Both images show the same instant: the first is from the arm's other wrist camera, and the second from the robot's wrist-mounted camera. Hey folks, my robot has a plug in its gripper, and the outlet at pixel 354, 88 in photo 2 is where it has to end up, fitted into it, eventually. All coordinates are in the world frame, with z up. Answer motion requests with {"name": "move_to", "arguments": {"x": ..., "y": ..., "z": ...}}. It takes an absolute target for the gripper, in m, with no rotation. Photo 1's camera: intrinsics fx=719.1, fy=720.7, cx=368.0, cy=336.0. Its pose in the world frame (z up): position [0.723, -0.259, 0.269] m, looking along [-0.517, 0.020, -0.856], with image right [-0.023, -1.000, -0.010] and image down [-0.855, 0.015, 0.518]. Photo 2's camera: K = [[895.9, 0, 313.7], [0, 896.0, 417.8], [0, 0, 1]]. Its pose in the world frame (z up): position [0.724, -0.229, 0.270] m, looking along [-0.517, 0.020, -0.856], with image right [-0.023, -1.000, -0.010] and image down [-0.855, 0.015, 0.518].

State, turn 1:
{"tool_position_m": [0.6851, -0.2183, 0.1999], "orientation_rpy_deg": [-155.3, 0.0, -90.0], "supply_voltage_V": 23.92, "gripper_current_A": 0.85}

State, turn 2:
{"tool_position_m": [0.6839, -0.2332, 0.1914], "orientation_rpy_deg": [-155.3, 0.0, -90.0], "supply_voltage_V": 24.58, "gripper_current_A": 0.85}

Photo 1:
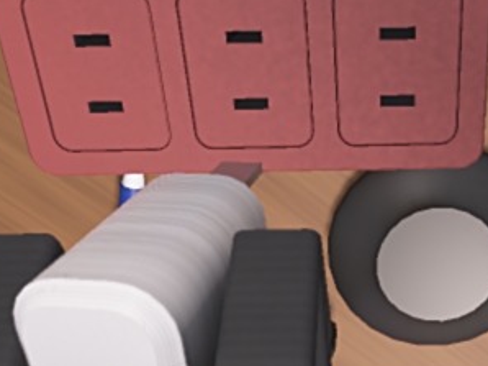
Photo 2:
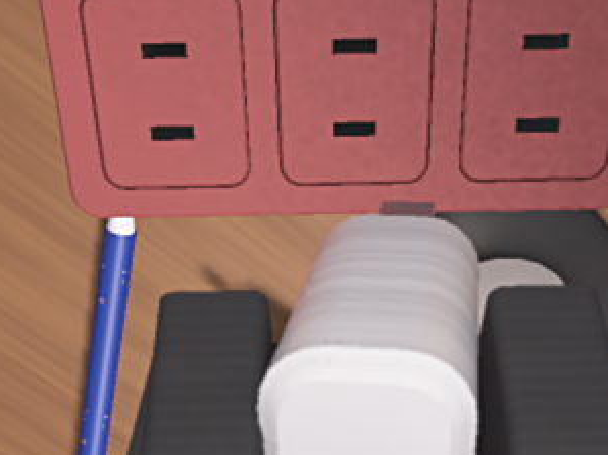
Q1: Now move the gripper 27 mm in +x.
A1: {"name": "move_to", "arguments": {"x": 0.7109, "y": -0.2332, "z": 0.1914}}
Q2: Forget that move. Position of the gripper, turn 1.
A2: [0.6851, -0.2183, 0.1999]
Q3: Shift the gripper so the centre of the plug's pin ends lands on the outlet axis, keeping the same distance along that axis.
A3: {"name": "move_to", "arguments": {"x": 0.6956, "y": -0.2278, "z": 0.1914}}
